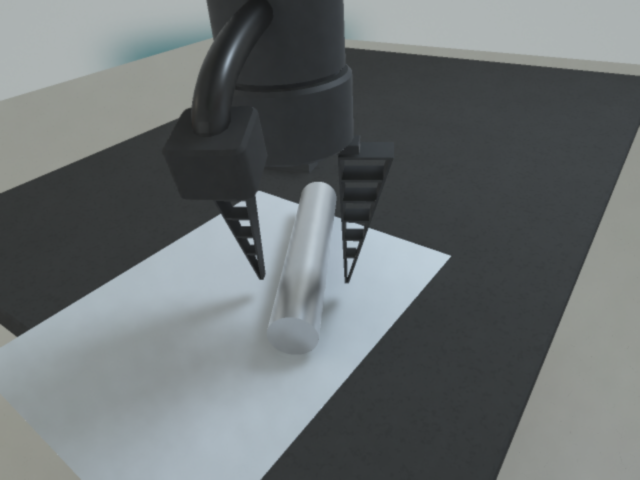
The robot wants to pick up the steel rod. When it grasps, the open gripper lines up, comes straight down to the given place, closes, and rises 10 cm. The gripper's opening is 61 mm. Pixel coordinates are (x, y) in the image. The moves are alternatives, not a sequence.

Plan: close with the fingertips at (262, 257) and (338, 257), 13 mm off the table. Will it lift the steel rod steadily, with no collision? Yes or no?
Yes

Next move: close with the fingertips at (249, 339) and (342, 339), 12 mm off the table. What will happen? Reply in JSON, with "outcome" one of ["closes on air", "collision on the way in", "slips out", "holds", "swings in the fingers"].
{"outcome": "swings in the fingers"}

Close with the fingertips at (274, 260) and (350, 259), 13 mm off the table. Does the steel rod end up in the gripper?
Yes.
